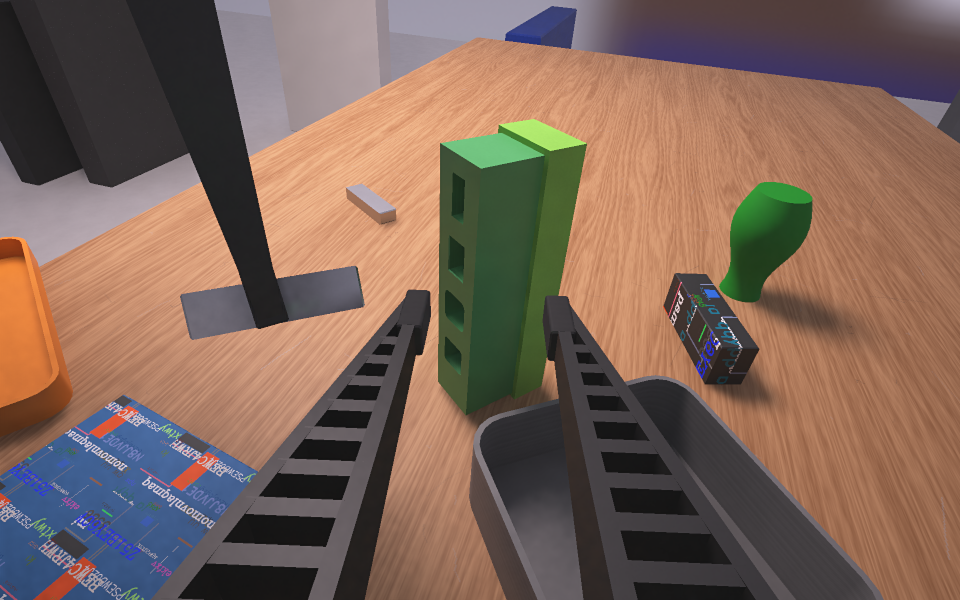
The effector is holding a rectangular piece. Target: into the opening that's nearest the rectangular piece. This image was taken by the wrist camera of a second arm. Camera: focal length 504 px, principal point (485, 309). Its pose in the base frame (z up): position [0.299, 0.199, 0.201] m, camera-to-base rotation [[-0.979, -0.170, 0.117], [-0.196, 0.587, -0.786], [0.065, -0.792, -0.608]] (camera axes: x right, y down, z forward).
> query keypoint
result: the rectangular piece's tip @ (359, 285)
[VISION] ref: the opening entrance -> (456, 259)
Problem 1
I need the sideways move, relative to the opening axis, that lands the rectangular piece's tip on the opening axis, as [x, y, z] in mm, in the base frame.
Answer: [-1.1, 1.1, 0.0]
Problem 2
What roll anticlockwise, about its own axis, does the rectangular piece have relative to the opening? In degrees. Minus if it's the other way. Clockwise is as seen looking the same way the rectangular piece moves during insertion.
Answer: 32.7
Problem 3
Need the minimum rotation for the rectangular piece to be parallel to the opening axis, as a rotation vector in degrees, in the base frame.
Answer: [1, -1, 13]
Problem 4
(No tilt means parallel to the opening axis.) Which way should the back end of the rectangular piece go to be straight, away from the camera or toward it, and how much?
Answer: Toward the camera, 10.7 degrees.
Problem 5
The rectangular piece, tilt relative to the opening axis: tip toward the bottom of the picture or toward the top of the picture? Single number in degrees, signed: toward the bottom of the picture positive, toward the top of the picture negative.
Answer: 6.8
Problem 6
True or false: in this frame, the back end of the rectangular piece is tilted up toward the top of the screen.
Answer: True
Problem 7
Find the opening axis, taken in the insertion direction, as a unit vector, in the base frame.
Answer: [-0.69, -0.72, 0.00]
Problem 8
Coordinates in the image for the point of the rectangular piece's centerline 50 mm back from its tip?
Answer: (215, 311)
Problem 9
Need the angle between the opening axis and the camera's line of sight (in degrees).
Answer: 62.3°
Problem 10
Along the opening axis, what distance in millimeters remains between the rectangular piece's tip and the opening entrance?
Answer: 42 mm
